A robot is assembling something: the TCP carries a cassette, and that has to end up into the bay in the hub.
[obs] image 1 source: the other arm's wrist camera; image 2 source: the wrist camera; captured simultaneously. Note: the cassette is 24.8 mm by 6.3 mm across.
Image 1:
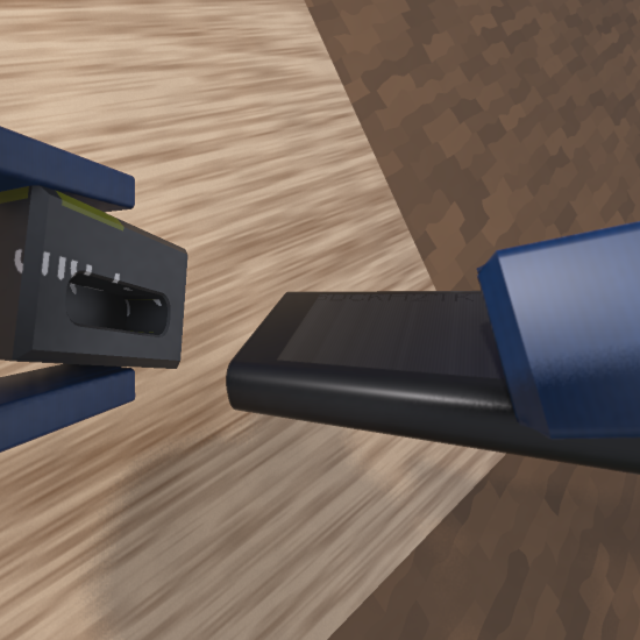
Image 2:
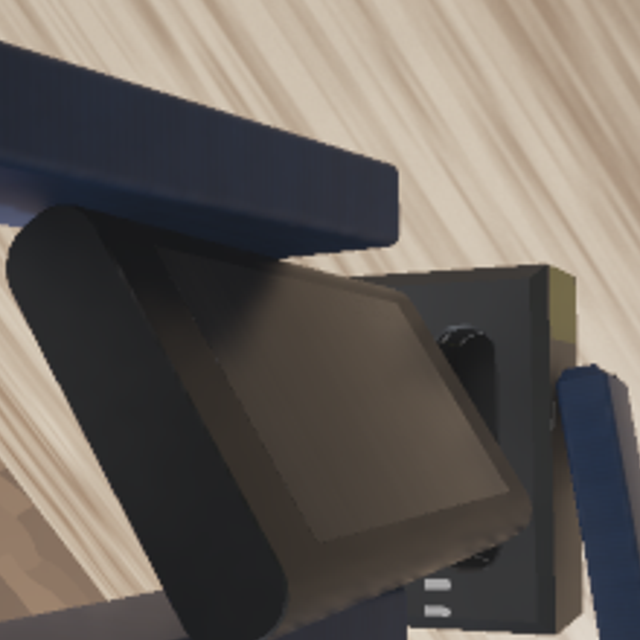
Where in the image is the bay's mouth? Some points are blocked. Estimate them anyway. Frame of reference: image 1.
x=125, y=307
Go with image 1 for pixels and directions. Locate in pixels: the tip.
x=264, y=343
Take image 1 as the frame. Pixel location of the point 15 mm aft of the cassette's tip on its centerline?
x=397, y=352
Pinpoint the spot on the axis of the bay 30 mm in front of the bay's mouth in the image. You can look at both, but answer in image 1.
x=338, y=310
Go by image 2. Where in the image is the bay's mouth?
x=464, y=448
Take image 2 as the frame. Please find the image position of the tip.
x=439, y=414
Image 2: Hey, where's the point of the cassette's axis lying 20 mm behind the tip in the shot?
x=354, y=416
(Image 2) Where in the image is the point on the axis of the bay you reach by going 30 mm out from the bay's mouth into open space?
x=357, y=461
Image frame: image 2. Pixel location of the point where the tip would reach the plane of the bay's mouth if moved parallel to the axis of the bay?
x=500, y=412
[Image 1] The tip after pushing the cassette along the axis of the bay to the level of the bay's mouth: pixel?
x=137, y=335
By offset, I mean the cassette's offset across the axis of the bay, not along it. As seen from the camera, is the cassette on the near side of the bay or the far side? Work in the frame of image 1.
far
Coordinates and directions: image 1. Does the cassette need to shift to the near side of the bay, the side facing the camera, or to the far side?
near
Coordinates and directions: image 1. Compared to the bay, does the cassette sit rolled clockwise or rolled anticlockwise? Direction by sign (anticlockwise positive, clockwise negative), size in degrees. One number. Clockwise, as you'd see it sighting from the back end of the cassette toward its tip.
+31
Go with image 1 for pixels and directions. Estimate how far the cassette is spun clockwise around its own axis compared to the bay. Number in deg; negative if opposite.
-31
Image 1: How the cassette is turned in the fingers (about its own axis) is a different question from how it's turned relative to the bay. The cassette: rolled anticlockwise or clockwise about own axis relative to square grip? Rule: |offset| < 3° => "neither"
Anticlockwise
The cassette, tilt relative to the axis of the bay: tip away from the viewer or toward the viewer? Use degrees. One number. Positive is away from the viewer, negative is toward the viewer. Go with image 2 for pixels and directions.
0
